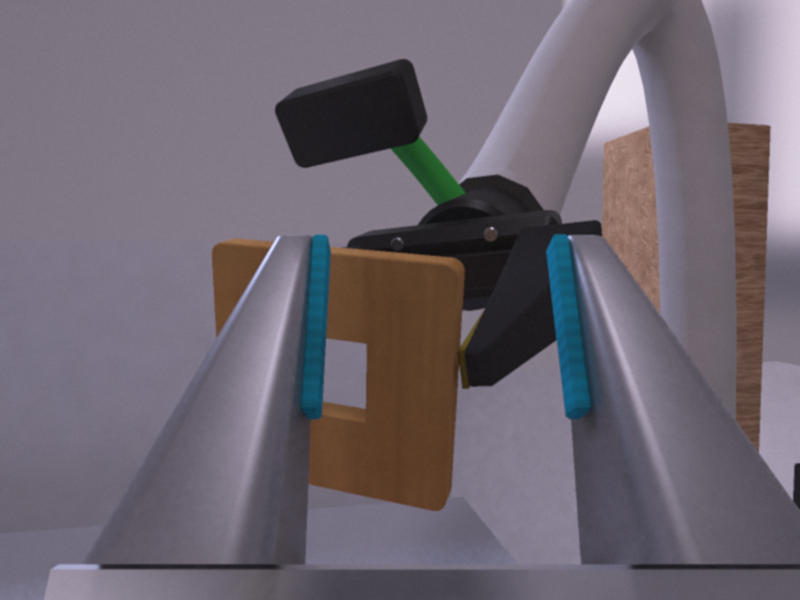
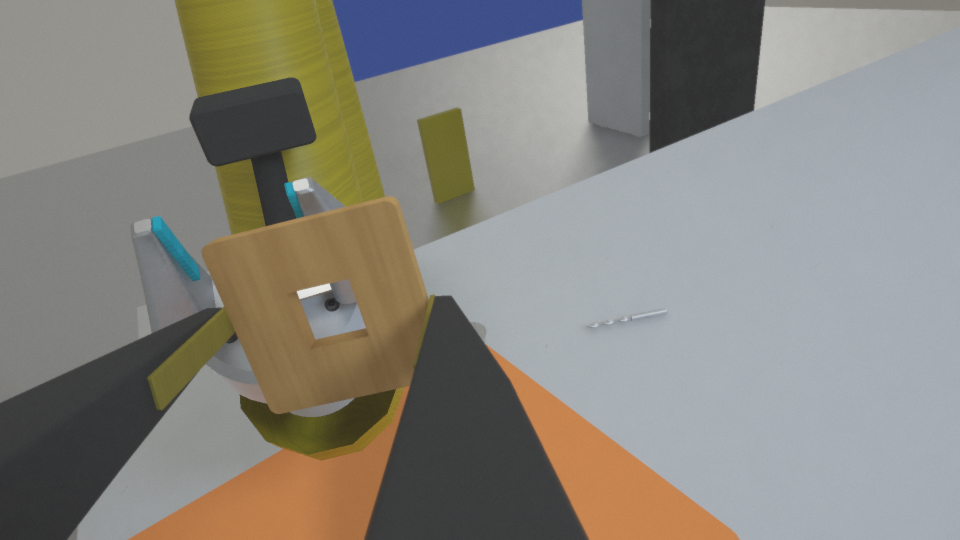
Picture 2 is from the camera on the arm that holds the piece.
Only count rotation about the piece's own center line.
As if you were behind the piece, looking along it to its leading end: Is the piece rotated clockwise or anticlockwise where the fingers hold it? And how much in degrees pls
anticlockwise, 11°
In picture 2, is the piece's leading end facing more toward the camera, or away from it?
away
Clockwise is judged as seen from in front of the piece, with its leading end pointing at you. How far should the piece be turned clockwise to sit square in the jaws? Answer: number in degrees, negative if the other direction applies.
-11
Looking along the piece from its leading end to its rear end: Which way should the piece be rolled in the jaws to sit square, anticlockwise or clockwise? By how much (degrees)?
anticlockwise, 11°
